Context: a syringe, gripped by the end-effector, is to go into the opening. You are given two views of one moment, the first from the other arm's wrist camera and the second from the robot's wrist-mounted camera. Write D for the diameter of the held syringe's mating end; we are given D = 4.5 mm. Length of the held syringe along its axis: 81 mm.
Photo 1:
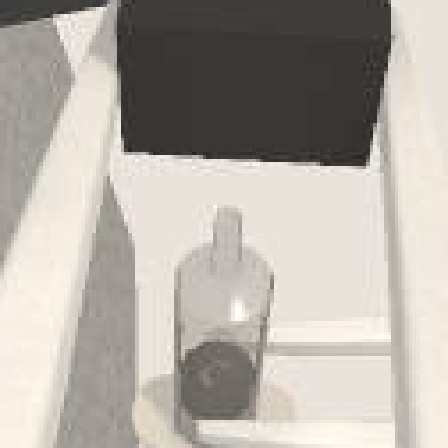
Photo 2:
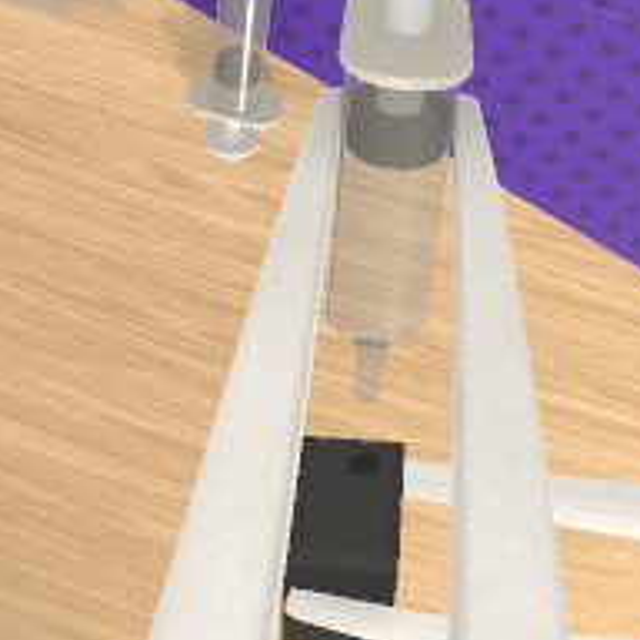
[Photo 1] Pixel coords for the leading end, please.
[229, 216]

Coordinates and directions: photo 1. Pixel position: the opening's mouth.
[193, 124]

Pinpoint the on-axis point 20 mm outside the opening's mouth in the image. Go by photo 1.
[191, 210]

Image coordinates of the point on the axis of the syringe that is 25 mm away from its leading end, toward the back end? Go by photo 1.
[222, 306]

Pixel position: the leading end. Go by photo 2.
[365, 397]

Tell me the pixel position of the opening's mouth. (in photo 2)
[364, 464]

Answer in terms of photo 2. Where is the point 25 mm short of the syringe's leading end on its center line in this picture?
[380, 275]

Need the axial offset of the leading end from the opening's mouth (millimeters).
22

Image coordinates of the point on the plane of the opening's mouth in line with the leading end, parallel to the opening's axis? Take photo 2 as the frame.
[359, 486]

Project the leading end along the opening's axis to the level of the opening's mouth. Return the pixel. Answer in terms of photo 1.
[234, 123]

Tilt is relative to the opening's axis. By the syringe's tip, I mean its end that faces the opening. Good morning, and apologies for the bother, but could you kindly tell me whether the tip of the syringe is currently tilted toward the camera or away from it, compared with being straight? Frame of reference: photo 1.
Away

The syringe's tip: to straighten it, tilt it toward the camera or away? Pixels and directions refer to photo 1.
Toward, by 2°.

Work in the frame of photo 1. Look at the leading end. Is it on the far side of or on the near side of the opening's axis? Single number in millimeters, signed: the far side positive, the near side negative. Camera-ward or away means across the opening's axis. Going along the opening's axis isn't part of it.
0

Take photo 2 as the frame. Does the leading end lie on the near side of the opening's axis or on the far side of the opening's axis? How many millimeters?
5 mm to the near side

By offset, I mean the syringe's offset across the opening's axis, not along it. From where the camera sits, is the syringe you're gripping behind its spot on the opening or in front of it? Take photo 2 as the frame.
In front

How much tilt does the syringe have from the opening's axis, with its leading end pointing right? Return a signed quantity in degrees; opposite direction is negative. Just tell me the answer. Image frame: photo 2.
-2

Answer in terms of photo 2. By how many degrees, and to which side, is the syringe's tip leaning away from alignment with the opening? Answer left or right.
2 degrees, left
